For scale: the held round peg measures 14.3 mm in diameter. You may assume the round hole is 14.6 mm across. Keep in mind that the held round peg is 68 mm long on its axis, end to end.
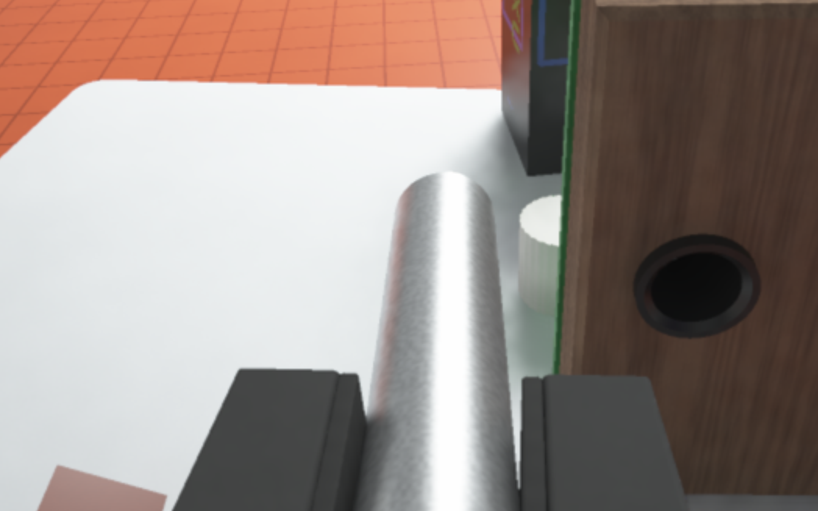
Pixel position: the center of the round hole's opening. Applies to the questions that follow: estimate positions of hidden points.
(697, 293)
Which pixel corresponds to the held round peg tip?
(444, 217)
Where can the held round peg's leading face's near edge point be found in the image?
(434, 173)
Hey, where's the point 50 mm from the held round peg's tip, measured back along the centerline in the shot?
(437, 480)
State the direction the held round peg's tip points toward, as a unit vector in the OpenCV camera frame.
[0.00, -0.45, 0.89]
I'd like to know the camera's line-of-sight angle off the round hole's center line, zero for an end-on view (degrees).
42 degrees
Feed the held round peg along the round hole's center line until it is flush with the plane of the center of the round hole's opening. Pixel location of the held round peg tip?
(446, 194)
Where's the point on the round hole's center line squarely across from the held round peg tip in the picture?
(705, 319)
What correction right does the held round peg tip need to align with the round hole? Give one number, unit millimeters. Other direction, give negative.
36.0
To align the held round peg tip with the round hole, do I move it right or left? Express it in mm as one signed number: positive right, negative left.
36.0
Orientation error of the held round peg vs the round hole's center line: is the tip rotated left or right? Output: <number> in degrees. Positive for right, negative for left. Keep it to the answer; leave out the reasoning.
-3
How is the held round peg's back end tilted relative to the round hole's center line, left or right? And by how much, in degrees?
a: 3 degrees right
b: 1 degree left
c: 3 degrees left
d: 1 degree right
a
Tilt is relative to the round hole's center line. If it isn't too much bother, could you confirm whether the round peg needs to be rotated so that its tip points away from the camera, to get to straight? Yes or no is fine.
No
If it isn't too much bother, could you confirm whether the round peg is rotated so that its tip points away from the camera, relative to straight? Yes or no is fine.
Yes
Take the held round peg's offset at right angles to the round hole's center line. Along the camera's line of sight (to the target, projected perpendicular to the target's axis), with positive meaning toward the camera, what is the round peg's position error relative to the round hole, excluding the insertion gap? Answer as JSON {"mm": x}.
{"mm": 25.6}
